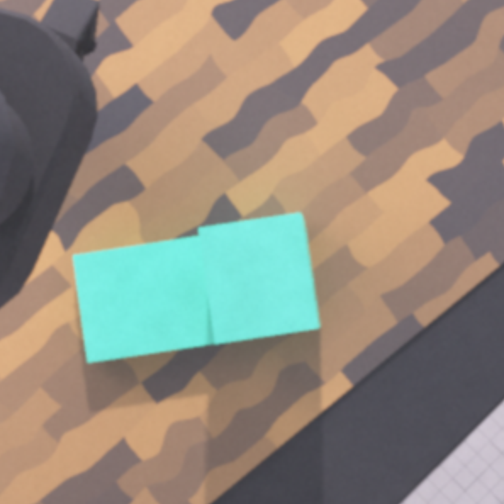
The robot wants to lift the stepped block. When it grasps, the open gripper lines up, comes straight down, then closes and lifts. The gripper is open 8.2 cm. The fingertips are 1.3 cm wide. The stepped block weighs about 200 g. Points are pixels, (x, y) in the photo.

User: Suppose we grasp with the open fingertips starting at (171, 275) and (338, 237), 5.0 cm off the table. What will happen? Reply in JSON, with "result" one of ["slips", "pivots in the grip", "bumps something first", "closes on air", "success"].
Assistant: {"result": "success"}
